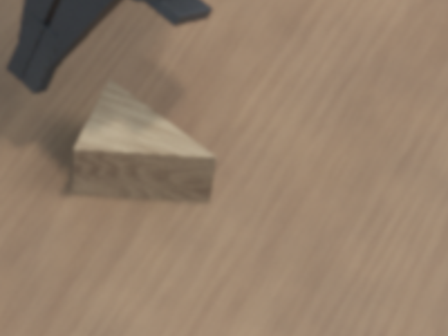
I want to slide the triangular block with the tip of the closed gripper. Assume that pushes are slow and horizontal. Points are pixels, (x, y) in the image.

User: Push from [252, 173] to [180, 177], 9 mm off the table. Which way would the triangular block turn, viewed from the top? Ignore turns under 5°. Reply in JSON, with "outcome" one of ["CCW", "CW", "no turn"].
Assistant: {"outcome": "CW"}
